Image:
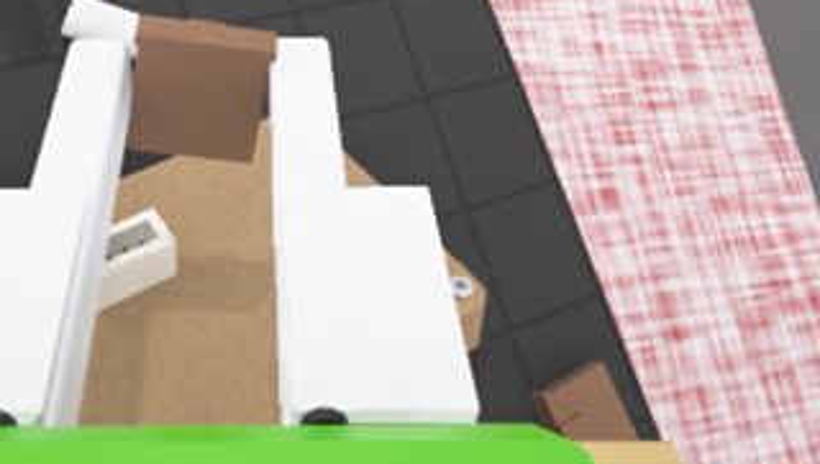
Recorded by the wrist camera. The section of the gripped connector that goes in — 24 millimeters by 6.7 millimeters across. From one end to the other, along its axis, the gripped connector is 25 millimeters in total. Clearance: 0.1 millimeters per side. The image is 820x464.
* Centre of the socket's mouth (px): (107, 248)
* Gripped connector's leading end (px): (189, 146)
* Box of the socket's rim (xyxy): [52, 218, 160, 281]
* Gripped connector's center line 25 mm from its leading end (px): (207, 33)
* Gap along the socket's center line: 46.5 mm
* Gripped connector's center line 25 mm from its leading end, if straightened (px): (184, 39)
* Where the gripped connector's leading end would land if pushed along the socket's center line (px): (198, 310)
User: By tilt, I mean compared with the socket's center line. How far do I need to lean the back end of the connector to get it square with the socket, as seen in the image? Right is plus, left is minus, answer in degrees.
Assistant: -10°
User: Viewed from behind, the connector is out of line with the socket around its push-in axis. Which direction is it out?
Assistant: Clockwise
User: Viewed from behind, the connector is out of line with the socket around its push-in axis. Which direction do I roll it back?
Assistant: Counterclockwise
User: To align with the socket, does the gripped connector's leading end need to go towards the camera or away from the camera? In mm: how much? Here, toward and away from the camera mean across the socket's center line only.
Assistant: Away, 20.4 mm
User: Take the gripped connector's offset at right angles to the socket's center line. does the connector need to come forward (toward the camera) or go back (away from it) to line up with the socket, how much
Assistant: back, 20.4 mm
